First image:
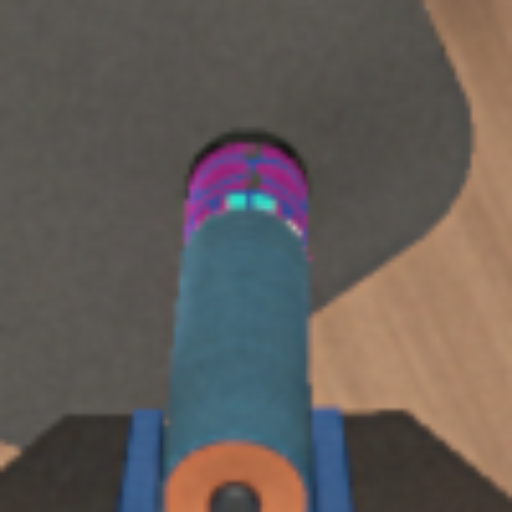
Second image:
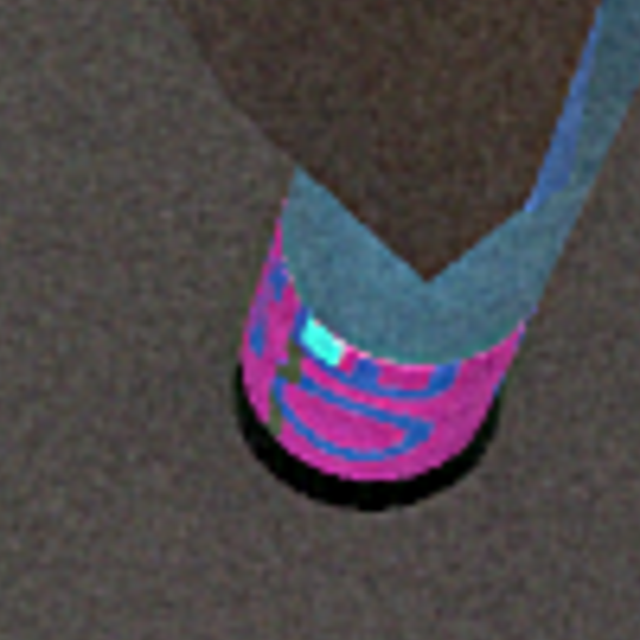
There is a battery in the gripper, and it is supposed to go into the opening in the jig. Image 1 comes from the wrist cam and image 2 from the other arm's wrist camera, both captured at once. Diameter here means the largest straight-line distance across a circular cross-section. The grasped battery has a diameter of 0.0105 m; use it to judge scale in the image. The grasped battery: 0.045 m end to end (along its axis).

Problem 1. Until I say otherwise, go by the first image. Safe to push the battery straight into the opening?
Not yet. Swing the battery's tail end 10 degrees nearer to the camera, pivoting on its tip. Then slide it straight in.

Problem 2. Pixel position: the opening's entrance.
(248, 188)

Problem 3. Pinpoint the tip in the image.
(248, 194)

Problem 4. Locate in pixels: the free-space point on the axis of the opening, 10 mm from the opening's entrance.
(248, 224)

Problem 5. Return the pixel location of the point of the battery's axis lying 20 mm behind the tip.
(243, 313)

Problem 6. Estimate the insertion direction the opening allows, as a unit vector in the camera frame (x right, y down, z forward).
[-0.01, -0.34, 0.94]

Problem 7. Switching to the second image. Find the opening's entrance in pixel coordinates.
(367, 395)

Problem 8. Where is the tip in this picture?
(367, 364)

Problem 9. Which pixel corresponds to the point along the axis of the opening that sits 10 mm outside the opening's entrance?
(380, 263)

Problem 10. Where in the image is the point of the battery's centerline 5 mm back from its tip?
(387, 315)

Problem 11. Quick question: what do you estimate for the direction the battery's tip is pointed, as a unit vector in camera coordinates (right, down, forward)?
[-0.03, 0.30, 0.95]

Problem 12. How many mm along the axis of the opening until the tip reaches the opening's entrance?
2 mm

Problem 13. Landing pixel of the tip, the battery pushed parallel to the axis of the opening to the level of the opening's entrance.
(364, 393)

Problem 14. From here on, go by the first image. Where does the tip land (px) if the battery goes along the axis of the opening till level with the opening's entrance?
(248, 187)

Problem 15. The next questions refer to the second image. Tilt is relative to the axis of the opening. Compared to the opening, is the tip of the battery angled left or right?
Left.

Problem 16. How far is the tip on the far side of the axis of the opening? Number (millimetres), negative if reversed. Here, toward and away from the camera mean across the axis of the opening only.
0
